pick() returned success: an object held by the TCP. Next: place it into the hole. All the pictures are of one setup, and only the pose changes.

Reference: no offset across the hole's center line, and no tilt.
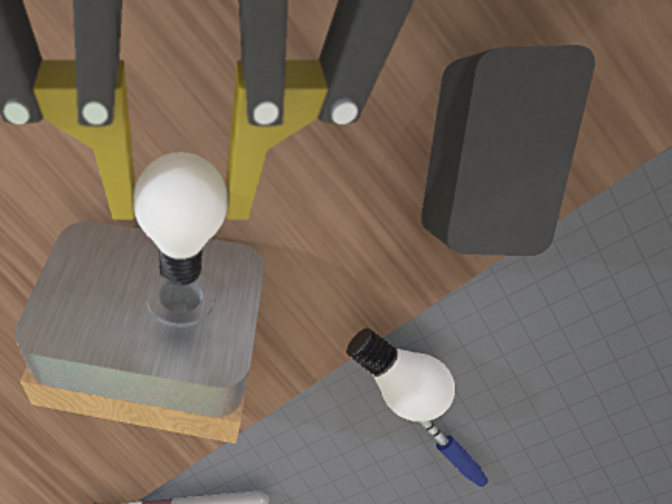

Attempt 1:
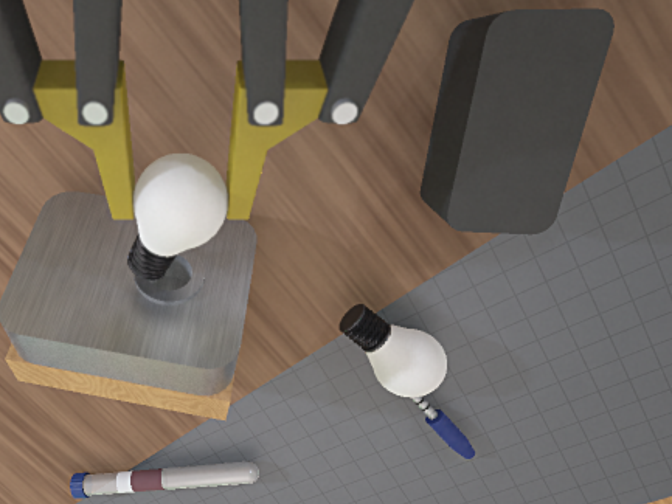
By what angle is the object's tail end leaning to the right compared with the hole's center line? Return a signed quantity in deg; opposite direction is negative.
+21
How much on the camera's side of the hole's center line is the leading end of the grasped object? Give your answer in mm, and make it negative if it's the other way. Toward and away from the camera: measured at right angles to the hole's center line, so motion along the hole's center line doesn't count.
+0.4
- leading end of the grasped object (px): (146, 264)
